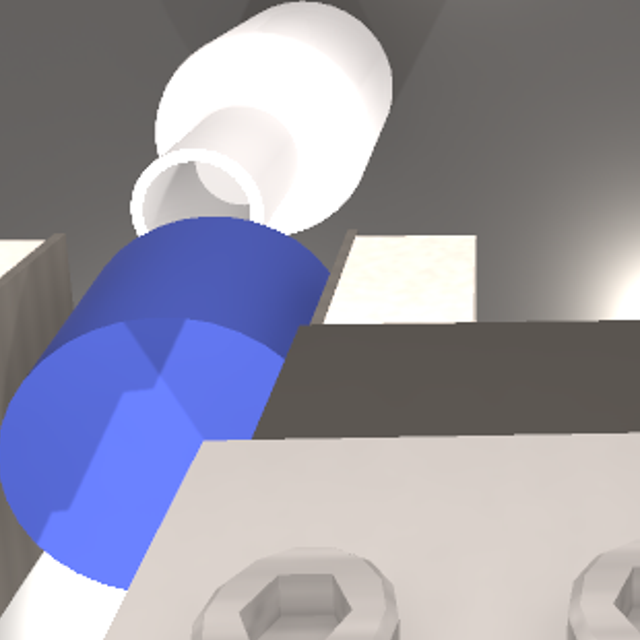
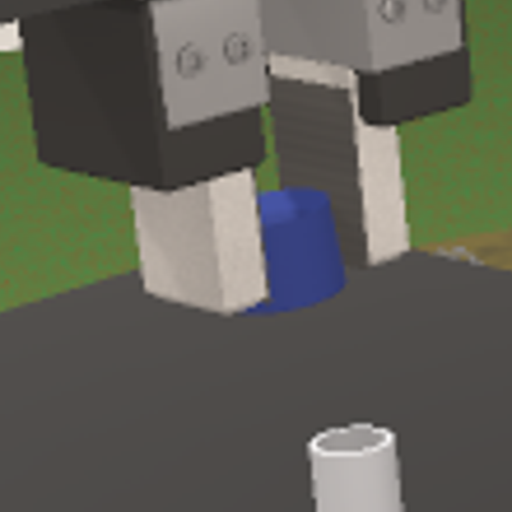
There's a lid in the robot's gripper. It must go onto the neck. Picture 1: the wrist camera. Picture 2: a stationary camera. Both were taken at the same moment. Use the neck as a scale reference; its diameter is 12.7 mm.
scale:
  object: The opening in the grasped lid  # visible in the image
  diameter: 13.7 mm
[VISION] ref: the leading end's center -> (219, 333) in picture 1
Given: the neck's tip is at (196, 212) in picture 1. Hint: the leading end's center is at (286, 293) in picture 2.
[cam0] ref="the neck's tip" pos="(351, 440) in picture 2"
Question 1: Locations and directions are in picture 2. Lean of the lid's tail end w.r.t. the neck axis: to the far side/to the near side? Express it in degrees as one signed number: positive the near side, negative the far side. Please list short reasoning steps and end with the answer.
If it were straight, the lid would be seen about 73° from end-on
It's seen about 73° from end-on
Its tail end leans 73 - 73 = 0°
So: 0
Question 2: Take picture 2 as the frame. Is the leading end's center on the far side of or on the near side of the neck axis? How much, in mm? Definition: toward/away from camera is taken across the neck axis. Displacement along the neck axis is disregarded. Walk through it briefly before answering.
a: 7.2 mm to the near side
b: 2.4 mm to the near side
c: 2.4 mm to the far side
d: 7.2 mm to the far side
Picture 2: leading end at (286, 293), neck at (351, 440)
Picture 1: leading end at (219, 333), neck at (196, 212)
Let g be the gap along the axis, d the offset away from picture 2's camera, and s the offset to the right in picture 2
s ≈ -6.9 mm
In picture 2 it looks 22.2 mm out along the axis: 0.94 g + 0.33 d = 22.2
In picture 1 it looks 5.3 mm out along the axis: 0.46 g + 0.89 d + 0.05 s = 5.3
Solving: g = 26.1 mm, d = -7.2 mm
So: a
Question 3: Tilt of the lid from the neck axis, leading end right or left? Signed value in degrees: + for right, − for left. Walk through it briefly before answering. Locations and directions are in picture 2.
Leading end at (286, 293)
10 mm back along its center line: (271, 228)
If it were straight, that would be at (278, 227)
The difference has a component of 6.6 px left
At about 7.09 px/mm, that's 6.6 / 7.09 = 0.9 mm
Its tail end leans asin(0.9 / 10) = 5° that way, so its leading end points right
So: 5
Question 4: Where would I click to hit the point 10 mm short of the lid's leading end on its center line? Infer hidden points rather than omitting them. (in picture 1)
(183, 427)
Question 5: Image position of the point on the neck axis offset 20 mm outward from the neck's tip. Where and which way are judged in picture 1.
(112, 309)
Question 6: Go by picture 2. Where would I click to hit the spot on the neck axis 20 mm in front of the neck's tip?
(337, 313)
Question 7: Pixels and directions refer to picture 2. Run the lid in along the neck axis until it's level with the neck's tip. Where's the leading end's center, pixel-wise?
(306, 461)
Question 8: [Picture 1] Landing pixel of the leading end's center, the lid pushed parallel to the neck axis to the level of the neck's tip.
(298, 200)
